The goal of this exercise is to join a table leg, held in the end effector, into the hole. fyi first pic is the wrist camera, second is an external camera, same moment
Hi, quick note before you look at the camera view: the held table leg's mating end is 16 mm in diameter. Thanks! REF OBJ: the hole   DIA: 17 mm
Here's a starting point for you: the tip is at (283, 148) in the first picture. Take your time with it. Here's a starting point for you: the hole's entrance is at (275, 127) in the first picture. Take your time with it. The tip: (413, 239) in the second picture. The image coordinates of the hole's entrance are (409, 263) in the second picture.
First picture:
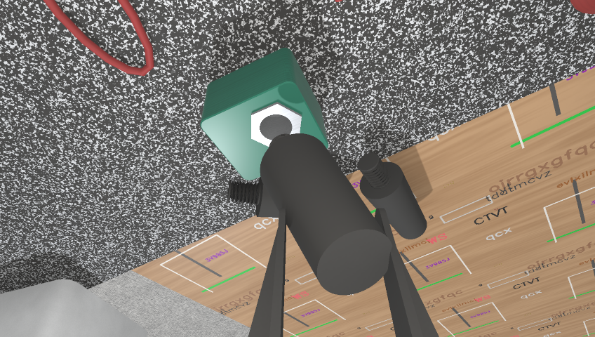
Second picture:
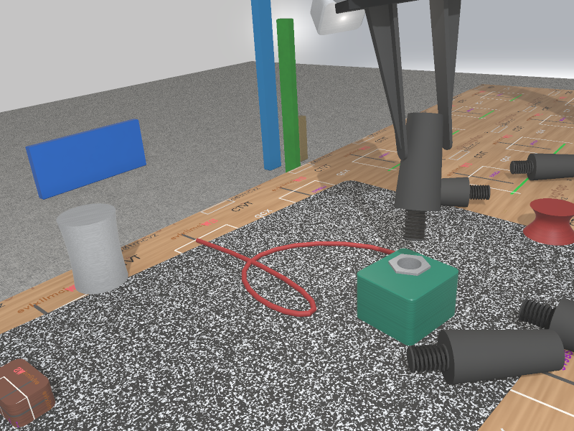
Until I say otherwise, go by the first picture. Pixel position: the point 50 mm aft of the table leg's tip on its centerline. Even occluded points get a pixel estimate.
(316, 200)
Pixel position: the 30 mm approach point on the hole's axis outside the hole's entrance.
(278, 167)
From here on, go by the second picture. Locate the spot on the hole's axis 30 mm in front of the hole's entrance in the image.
(411, 225)
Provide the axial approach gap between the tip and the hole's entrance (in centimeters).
1.8 cm
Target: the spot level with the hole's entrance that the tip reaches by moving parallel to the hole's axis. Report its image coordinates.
(412, 261)
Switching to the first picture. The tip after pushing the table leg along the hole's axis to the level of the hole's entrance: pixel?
(282, 126)
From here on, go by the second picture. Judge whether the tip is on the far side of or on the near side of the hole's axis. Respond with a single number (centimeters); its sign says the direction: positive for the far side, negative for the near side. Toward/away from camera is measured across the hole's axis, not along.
0.2
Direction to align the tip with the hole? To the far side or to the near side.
Near side
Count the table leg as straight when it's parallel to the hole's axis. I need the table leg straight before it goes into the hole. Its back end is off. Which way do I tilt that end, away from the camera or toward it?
Toward the camera.
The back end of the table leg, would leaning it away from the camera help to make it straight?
No
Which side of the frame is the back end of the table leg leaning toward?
Right
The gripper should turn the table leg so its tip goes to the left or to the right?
So the tip goes to the right.
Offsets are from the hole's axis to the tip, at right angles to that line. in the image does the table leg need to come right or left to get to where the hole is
left
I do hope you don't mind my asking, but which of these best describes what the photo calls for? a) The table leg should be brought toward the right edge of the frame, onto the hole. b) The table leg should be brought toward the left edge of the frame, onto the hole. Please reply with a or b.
b
